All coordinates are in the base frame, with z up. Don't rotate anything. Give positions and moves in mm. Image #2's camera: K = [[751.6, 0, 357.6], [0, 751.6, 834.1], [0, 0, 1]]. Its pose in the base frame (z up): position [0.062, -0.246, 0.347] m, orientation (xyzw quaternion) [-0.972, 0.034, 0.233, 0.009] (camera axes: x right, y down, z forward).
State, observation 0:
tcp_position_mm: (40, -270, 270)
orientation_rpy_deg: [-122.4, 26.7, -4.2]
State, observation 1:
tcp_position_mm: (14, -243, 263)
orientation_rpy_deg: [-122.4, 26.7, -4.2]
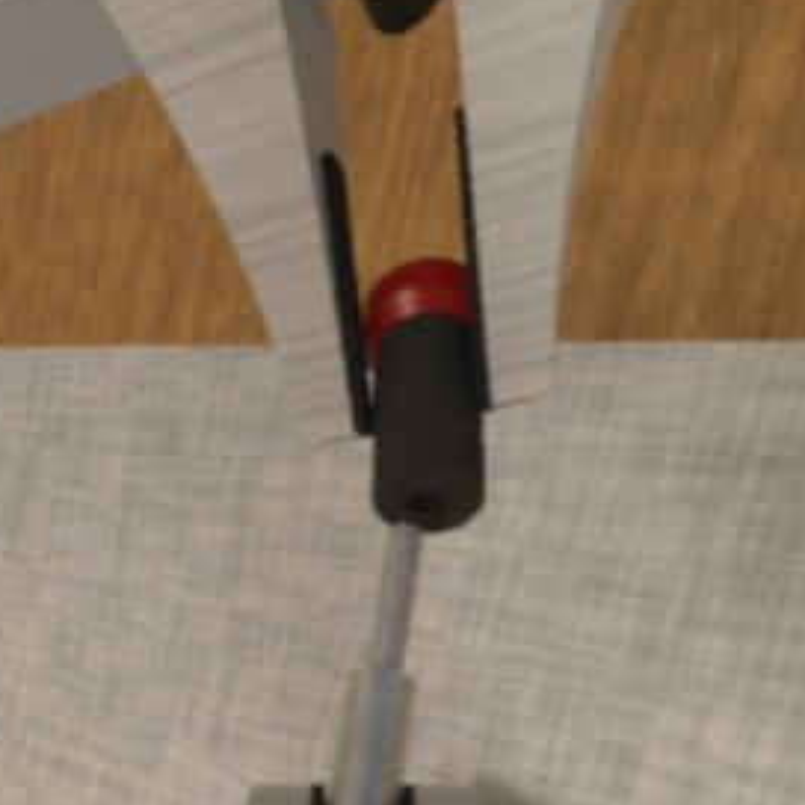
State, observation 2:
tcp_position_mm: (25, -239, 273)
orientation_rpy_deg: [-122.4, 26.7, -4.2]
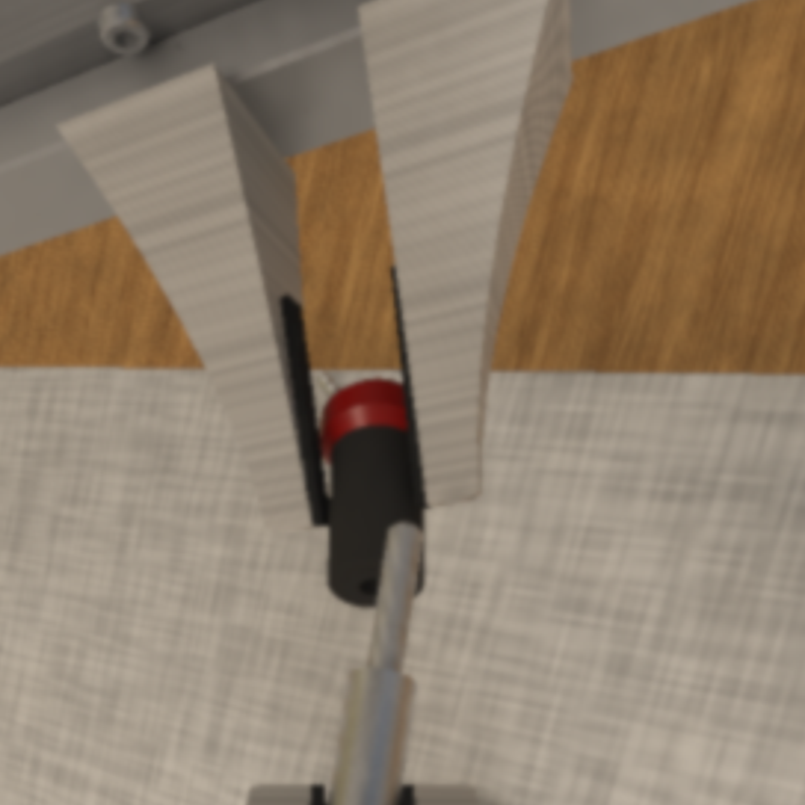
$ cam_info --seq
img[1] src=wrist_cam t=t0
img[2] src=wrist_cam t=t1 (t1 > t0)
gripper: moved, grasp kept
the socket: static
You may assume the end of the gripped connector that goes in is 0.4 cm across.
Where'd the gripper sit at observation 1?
(14, -243, 263)
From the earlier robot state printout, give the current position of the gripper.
(25, -239, 273)
